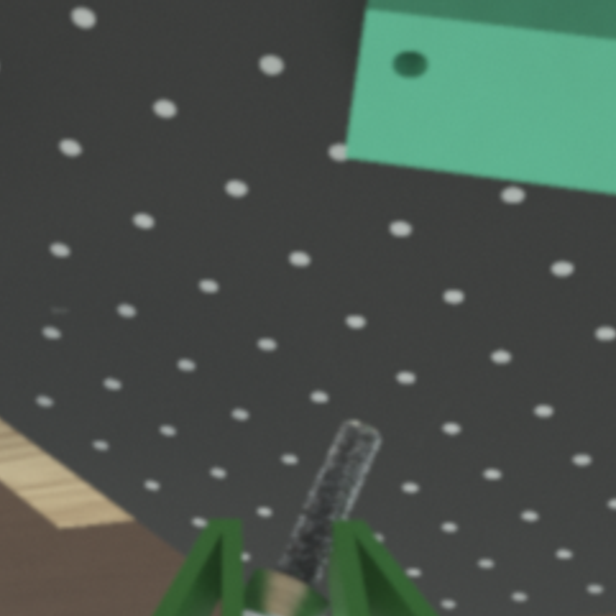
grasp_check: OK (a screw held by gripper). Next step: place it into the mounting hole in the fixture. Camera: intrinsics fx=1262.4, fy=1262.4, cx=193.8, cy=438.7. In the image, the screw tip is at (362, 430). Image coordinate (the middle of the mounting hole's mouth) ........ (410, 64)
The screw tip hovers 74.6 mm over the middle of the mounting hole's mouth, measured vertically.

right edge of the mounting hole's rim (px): (428, 66)
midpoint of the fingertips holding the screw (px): (285, 551)
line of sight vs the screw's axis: 69.3°
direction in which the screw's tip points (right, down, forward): [0.42, -0.86, 0.29]
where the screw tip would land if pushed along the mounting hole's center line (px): (411, 58)
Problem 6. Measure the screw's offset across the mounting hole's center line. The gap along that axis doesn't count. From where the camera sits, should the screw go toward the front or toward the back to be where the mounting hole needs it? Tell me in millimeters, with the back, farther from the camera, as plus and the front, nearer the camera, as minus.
+1 mm
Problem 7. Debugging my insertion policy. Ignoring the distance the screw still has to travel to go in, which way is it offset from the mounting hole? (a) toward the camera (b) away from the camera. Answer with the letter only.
a
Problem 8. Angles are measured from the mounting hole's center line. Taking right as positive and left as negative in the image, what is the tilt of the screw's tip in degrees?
15.5°
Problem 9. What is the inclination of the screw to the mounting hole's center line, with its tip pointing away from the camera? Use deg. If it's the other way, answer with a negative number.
-9.5
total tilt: 18.1°
